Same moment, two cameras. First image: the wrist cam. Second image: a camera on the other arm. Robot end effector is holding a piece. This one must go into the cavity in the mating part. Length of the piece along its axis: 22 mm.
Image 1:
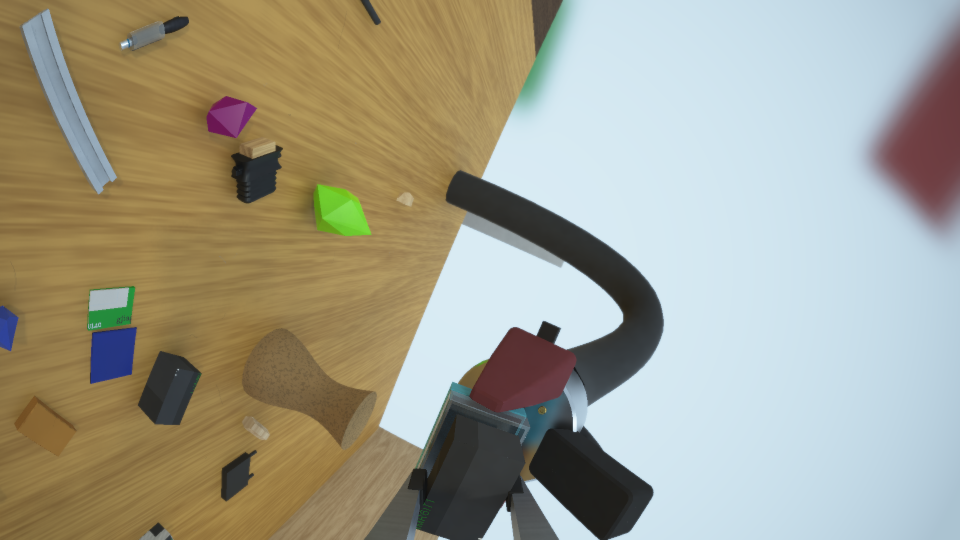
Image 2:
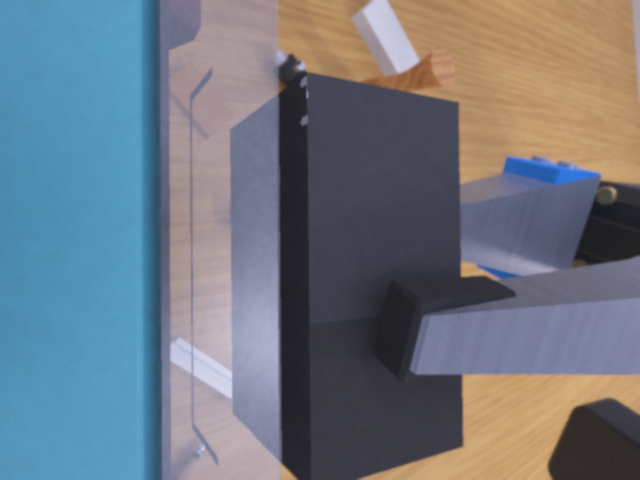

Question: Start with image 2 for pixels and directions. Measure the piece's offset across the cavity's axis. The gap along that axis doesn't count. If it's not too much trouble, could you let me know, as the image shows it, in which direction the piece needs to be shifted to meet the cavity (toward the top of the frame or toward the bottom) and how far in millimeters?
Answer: Toward the top of the frame, 1.6 mm
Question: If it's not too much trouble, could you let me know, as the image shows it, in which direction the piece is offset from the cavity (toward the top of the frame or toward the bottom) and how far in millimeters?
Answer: Toward the bottom of the frame, 1.6 mm
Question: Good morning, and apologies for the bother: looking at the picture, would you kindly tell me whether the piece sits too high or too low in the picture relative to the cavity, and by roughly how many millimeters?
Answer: Too low, by 1.6 mm
